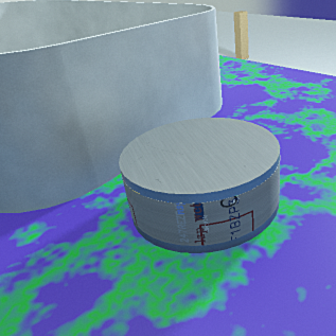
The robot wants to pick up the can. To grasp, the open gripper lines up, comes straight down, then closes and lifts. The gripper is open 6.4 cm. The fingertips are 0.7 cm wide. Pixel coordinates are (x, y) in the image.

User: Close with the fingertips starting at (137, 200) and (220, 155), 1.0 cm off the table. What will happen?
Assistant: A finger hits the can on the way in.
